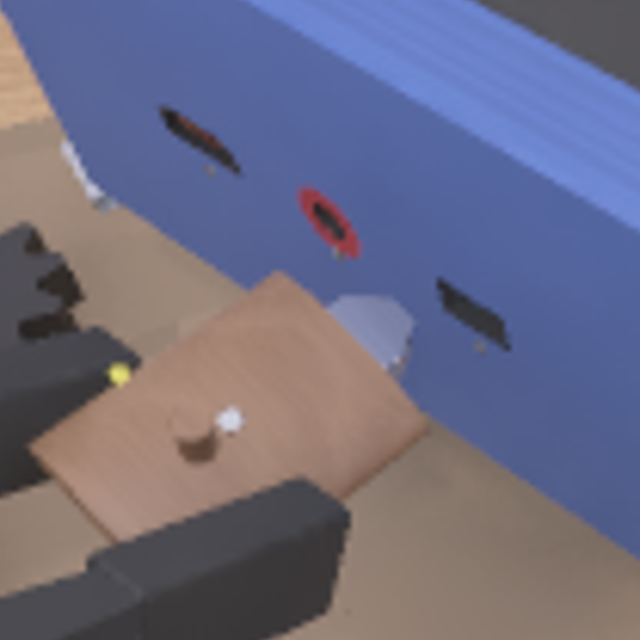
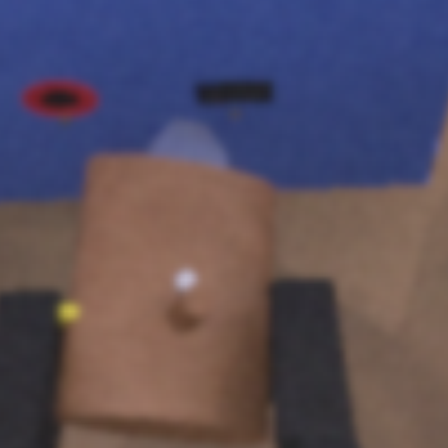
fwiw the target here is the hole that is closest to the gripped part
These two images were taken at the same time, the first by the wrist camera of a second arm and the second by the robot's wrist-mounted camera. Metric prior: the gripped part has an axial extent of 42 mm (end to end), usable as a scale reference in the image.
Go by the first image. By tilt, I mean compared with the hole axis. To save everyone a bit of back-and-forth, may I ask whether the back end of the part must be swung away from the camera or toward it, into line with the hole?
Toward
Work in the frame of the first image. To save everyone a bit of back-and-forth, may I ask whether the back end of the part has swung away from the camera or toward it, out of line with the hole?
Away
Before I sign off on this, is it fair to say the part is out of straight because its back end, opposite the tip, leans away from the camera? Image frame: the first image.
Yes
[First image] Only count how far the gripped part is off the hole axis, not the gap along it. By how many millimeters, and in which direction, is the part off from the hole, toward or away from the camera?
4 mm away from the camera
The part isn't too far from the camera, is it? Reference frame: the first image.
Yes, it is.
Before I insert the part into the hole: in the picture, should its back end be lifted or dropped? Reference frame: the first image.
Dropped
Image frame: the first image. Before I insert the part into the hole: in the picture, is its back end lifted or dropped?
Lifted
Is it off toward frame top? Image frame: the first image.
Yes
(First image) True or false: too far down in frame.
False
